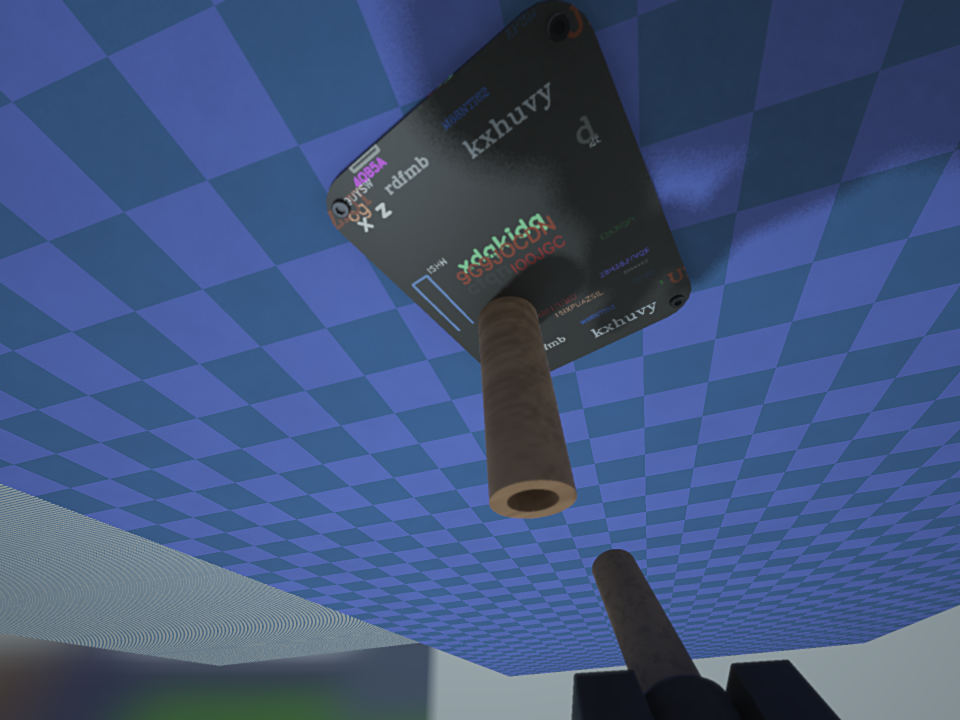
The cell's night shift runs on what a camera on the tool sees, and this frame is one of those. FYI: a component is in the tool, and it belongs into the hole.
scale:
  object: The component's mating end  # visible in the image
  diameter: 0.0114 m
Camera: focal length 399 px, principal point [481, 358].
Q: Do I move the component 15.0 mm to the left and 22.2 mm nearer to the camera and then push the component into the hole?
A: Not yet. Swing the component's back end 7° to the left and 29° further from the camera, pivoting on its tip. Then make that move, and push it straight in.
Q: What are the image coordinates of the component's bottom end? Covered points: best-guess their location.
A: [613, 567]
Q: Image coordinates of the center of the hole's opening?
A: [533, 500]
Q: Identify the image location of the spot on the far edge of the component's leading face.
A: [618, 583]
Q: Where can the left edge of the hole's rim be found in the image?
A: [507, 504]
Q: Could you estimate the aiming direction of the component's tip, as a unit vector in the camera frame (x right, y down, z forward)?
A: [-0.04, -0.28, 0.96]
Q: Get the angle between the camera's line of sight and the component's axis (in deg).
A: 47
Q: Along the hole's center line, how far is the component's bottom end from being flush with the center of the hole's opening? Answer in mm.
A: 9.2 mm
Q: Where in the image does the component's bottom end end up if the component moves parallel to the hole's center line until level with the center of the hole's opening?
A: [603, 528]
